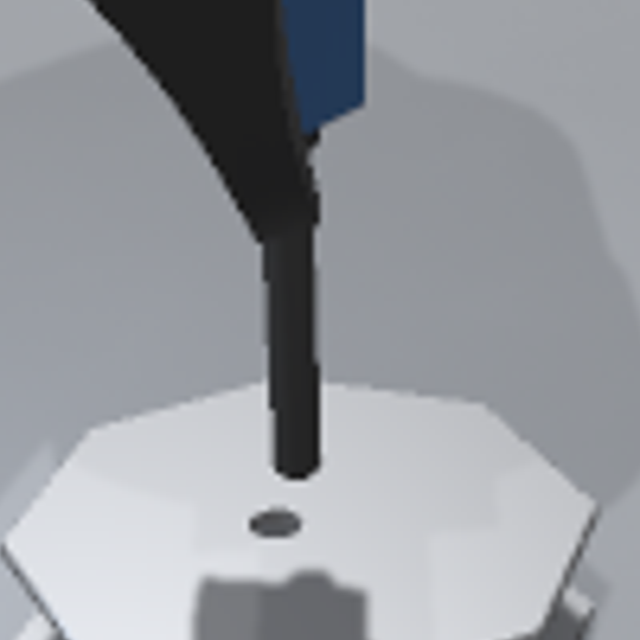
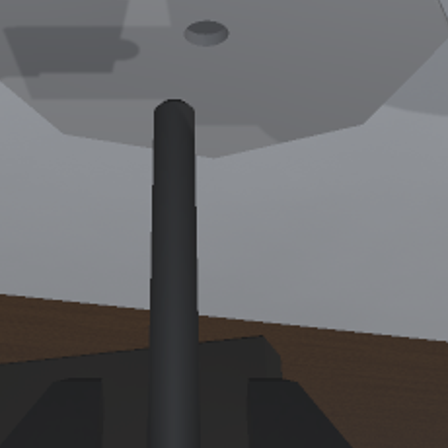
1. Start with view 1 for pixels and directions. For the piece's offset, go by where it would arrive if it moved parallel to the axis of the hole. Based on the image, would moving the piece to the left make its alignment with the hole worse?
No
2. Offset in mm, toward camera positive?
4.5 mm
